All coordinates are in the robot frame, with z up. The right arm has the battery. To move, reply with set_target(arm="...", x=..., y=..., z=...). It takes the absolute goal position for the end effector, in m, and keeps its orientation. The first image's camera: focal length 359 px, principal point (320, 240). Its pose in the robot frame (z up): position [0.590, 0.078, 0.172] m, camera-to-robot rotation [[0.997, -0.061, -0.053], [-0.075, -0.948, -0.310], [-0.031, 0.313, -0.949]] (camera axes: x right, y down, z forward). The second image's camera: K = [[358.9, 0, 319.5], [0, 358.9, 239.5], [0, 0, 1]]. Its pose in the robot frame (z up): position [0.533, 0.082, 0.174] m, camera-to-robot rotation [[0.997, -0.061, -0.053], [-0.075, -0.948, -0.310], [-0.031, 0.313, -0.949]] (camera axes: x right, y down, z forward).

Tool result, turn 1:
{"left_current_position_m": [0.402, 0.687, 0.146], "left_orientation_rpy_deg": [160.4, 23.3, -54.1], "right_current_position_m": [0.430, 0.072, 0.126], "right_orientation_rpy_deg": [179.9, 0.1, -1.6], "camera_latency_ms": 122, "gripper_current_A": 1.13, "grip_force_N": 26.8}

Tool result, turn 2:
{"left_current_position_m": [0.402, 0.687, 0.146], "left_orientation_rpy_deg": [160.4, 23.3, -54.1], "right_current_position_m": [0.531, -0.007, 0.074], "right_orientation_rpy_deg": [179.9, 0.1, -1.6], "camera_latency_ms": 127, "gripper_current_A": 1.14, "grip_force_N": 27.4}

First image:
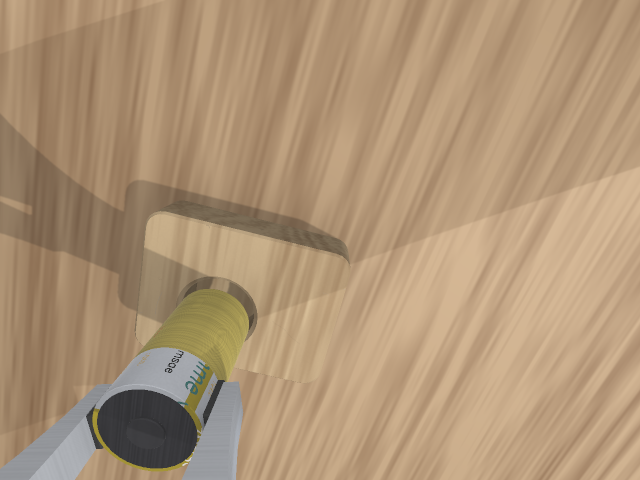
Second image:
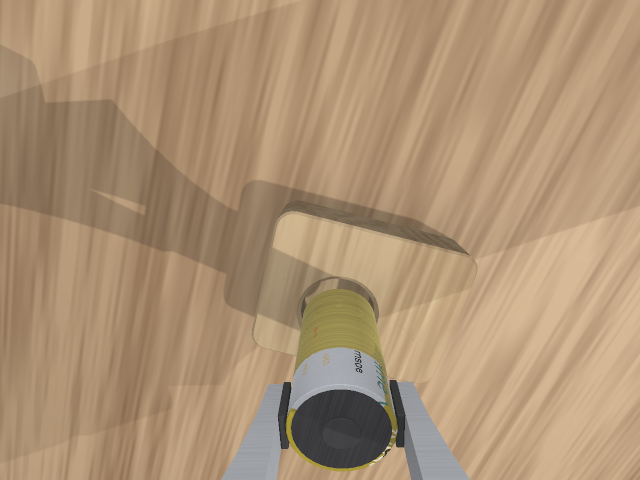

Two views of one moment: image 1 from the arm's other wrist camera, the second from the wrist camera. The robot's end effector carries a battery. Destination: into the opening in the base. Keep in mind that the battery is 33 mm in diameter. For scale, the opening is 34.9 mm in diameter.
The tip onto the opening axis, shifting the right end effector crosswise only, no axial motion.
set_target(arm="right", x=0.531, y=-0.007, z=0.074)
